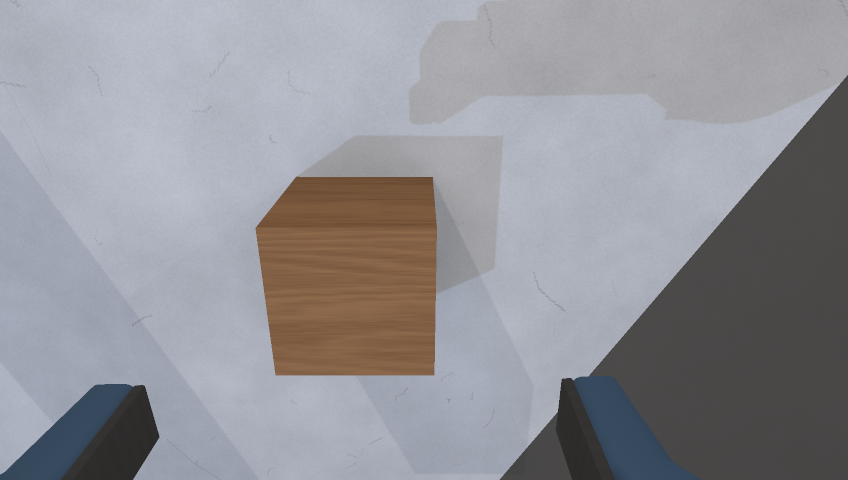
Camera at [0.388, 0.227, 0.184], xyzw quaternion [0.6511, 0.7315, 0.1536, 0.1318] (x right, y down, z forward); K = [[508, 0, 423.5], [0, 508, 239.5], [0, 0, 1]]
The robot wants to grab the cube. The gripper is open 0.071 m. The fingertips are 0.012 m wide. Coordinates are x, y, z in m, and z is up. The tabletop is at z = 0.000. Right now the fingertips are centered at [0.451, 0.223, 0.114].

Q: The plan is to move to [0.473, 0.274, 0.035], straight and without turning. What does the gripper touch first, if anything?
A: The cube

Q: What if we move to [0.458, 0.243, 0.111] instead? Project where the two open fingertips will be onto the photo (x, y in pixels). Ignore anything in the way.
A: [273, 439] and [651, 433]

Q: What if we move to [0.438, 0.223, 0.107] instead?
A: [164, 328] and [565, 322]
